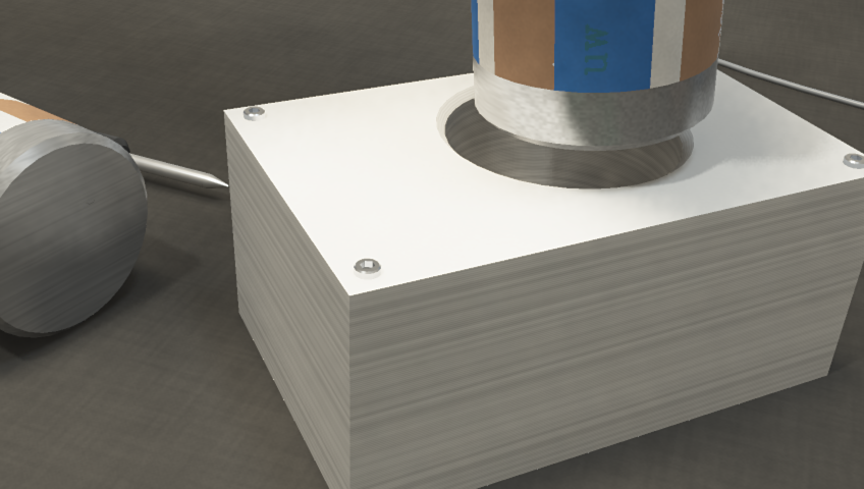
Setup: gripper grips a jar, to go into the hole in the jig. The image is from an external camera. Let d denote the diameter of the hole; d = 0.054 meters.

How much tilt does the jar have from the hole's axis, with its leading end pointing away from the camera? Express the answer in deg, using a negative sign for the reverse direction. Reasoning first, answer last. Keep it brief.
Leading end at [591, 104]
20 mm back along its center line: [594, 14]
If it were straight, that would be at [603, 15]
The difference has a component of 0.5 px away from the camera
At about 1.61 px/mm, that's 0.5 / 1.61 = 0.3 mm
Its rear end leans asin(0.3 / 20) = 1° that way, so its leading end points towards the camera
Final answer: -1
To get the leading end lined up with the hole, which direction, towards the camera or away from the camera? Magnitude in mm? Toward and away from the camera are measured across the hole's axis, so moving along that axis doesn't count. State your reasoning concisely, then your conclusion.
Leading end at [591, 104], hole at [563, 126]
Gap along the axis ≈ 8.1 mm
Pushed straight in, it lands at [587, 137]
Its miss has a component of 8.7 px towards the camera
Scale that way ≈ 1.92 px/mm
Offset = 8.7 / 1.92 = 4.5 mm
Final answer: 4.5 mm away
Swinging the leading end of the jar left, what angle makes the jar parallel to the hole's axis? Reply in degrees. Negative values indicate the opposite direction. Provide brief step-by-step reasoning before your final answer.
Leading end at [591, 104]
20 mm back along its center line: [594, 14]
If it were straight, that would be at [603, 15]
The difference has a component of 9.2 px left
At about 4.86 px/mm, that's 9.2 / 4.86 = 1.9 mm
Its rear end leans asin(1.9 / 20) = 5° that way, so its leading end points right
Final answer: 5
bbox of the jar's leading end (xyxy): [484, 65, 703, 150]
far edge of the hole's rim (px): [570, 80]
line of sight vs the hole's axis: 65°
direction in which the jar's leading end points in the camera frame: [0.05, 0.86, 0.51]
